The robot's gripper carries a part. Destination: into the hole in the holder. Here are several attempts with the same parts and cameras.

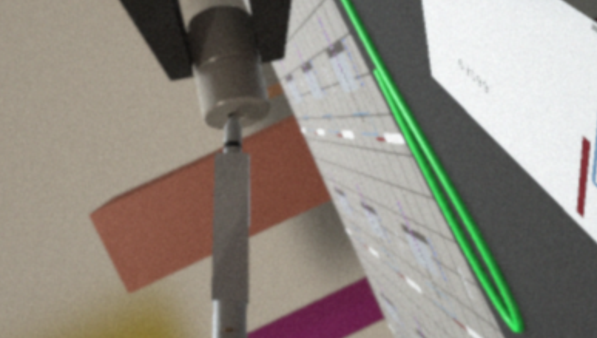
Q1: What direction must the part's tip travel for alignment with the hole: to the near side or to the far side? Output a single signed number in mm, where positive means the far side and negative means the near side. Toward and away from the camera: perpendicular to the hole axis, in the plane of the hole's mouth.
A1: 5.3
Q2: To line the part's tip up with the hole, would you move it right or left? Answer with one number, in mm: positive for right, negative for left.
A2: 0.9
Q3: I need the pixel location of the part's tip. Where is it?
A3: (233, 118)
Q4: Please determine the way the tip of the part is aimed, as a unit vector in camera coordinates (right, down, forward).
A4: [-0.01, -0.95, 0.31]

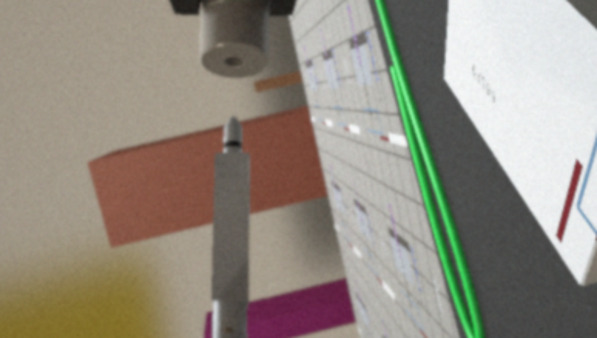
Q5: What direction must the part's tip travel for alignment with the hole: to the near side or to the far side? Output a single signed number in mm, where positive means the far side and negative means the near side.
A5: 0.0
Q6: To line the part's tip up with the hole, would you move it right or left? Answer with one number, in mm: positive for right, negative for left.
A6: 0.0
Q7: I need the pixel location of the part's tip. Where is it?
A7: (233, 118)
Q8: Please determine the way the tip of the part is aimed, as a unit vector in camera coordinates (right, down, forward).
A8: [-0.01, -0.95, 0.31]

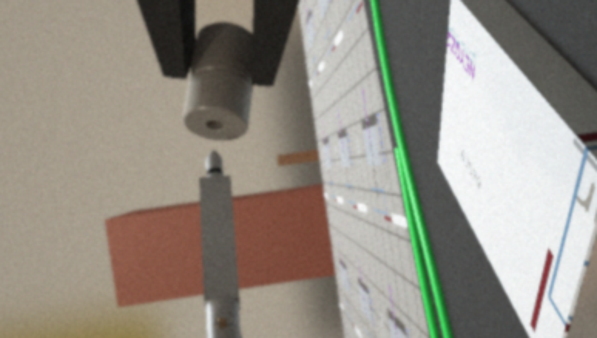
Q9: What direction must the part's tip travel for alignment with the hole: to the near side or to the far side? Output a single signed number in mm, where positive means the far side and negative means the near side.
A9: -3.8
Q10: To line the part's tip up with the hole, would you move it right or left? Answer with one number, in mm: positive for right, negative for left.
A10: -0.6
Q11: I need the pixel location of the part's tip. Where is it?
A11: (213, 152)
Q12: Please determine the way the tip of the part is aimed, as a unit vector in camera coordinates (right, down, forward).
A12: [-0.11, -0.82, 0.56]

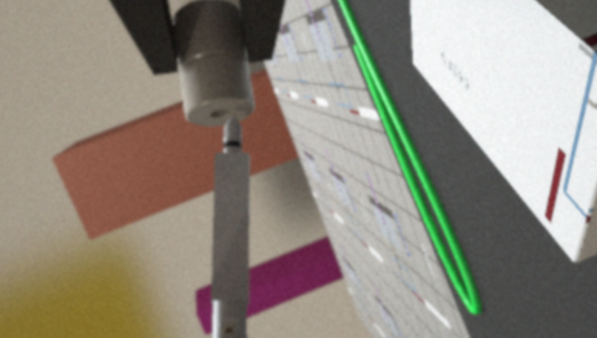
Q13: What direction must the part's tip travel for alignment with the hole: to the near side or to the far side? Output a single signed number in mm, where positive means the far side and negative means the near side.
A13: 3.3
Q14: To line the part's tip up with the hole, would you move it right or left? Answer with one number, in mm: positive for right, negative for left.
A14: -2.6
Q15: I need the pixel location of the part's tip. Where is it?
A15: (233, 118)
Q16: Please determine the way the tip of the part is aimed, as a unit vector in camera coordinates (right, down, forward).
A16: [-0.01, -0.95, 0.31]

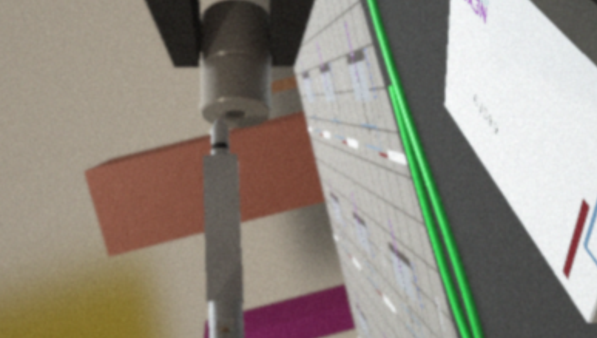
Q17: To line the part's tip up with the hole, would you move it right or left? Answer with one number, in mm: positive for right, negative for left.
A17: 3.4
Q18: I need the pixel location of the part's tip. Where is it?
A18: (219, 120)
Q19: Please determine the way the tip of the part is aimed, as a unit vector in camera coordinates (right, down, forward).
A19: [-0.06, -0.94, 0.32]

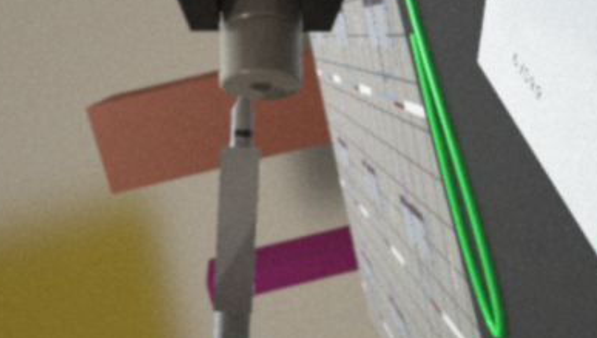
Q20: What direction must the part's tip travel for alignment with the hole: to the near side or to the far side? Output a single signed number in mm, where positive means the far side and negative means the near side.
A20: 2.5
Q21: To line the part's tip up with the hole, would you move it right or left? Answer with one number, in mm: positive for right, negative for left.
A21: 3.1
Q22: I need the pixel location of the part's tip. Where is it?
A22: (243, 97)
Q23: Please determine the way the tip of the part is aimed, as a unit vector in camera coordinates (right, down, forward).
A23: [0.05, -1.00, -0.07]

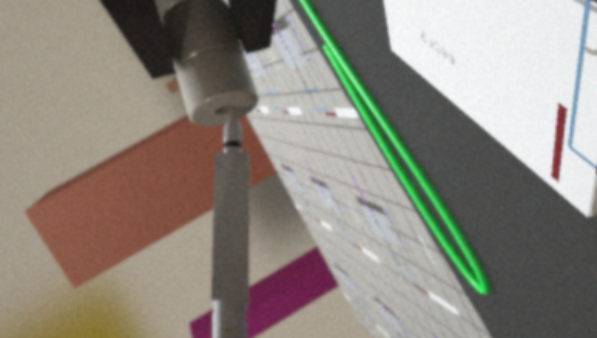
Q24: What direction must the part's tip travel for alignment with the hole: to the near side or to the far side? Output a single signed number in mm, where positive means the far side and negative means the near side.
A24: -0.7
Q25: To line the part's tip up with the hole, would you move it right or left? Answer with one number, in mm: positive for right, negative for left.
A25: -1.2
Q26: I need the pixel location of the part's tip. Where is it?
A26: (233, 118)
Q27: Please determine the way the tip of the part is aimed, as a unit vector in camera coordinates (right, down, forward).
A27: [-0.01, -0.95, 0.31]

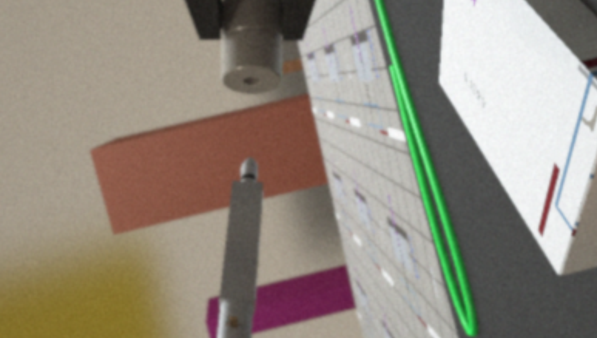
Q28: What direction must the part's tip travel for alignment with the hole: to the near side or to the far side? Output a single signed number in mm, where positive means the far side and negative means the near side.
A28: 1.4
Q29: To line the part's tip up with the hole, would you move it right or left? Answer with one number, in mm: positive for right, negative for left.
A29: 0.1
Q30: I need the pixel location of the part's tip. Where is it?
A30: (250, 159)
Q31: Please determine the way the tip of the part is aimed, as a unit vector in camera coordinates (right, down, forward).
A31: [0.04, -0.79, 0.61]
